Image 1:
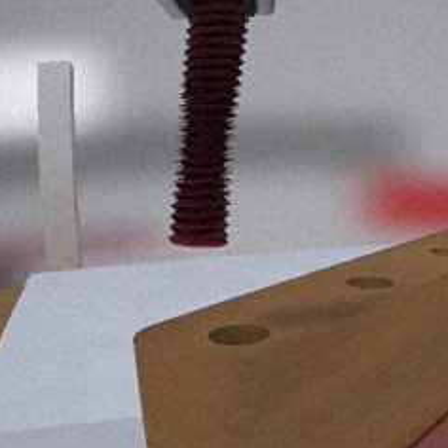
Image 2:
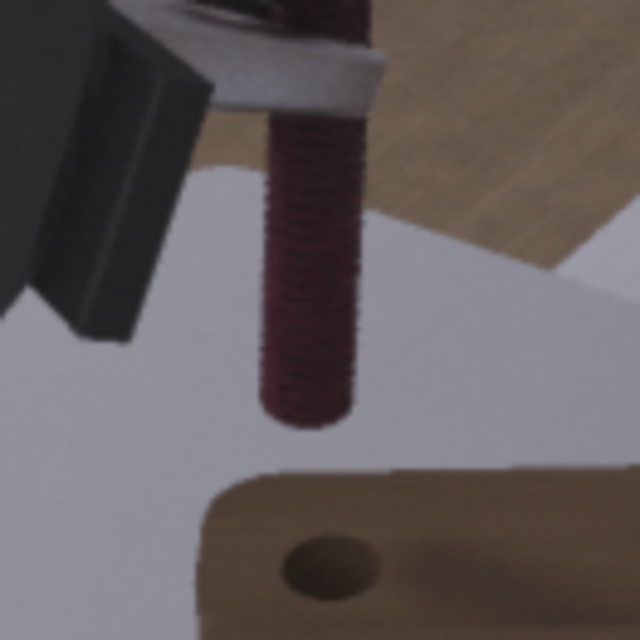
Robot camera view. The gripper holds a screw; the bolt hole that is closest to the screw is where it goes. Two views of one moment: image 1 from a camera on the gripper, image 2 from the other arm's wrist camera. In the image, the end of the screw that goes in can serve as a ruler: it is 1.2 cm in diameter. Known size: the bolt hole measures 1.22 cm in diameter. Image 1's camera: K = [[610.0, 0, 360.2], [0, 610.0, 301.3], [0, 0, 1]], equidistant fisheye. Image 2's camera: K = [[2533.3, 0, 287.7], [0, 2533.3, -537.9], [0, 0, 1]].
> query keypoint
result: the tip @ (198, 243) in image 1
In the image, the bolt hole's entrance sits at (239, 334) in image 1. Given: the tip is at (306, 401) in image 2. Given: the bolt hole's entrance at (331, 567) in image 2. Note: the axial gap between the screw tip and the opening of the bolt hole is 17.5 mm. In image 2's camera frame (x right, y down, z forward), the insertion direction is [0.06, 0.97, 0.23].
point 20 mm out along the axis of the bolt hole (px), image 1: (235, 231)
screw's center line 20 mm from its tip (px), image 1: (206, 138)
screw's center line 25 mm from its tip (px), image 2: (313, 221)
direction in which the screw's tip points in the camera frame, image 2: [-0.03, 0.96, 0.28]
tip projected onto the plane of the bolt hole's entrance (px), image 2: (314, 526)
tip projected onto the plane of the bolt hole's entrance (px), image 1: (203, 329)

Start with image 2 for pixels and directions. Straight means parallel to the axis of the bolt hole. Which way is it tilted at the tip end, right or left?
left

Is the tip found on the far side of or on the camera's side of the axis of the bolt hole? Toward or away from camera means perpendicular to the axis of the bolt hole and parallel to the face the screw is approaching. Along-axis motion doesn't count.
far side

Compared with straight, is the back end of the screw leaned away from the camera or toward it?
Toward the camera

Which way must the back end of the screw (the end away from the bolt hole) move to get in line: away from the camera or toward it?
Away from the camera
